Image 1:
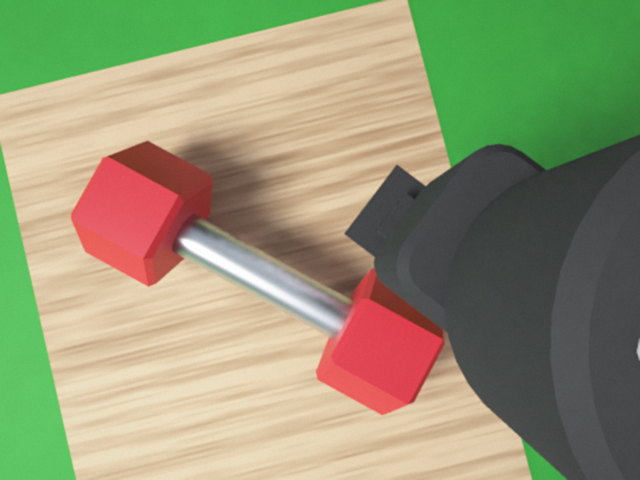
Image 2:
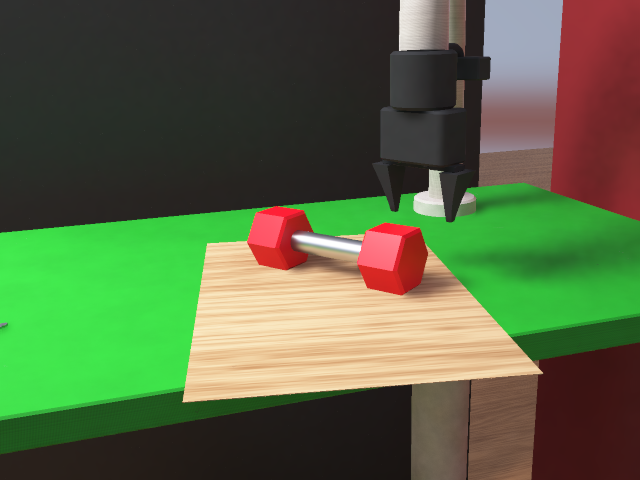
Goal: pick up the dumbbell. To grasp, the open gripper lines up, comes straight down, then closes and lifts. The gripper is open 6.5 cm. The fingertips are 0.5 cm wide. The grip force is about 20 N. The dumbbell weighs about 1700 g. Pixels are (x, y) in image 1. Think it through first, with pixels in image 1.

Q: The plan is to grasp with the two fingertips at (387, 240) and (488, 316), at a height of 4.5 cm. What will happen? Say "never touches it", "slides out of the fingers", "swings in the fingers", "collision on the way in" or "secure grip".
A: Way in: clear.
Between the pads: nothing. They close 1.3 cm to the side of it.
Answer: never touches it
